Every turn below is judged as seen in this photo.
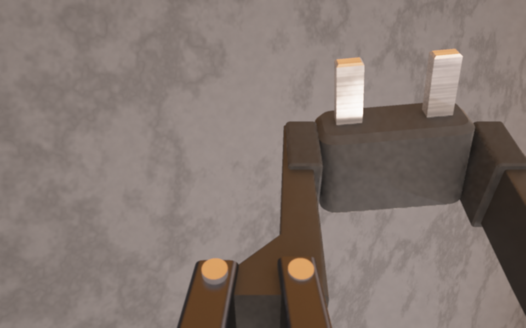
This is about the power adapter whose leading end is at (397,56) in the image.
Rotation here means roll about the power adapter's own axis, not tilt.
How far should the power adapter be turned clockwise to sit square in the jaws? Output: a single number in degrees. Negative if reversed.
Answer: 1
